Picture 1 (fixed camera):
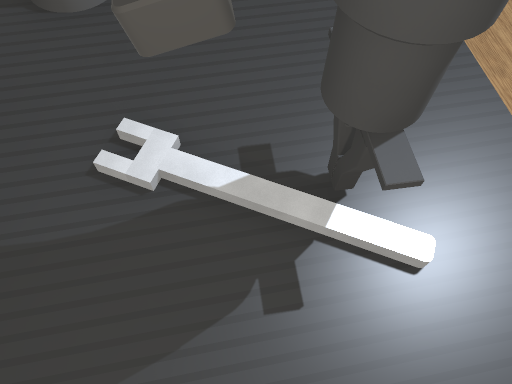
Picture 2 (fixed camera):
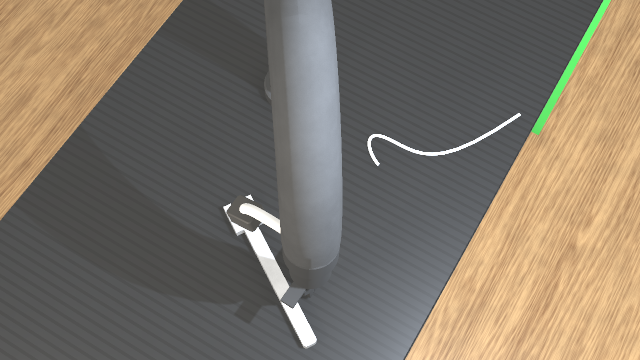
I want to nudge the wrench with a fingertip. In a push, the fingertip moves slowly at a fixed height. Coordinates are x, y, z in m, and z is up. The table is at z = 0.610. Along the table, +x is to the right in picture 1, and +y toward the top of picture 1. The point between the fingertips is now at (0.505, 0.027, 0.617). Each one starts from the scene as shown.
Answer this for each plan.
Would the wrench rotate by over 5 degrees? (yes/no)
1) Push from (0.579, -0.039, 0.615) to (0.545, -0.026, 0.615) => no
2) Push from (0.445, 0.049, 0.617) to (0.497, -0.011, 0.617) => yes
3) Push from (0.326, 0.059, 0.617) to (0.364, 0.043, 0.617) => no
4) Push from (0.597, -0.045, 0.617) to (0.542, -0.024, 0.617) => no
